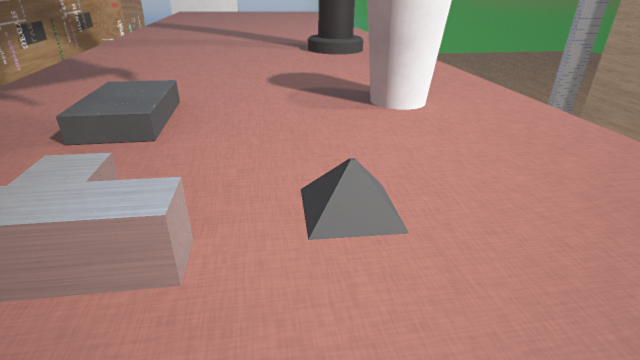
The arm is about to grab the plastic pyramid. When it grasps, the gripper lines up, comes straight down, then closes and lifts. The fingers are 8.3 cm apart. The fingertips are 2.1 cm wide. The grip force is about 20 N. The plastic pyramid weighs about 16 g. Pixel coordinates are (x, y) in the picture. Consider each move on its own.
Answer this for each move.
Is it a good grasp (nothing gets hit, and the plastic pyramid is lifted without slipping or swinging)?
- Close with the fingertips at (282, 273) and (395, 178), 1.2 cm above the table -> No.
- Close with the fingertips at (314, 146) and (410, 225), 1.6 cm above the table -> No.
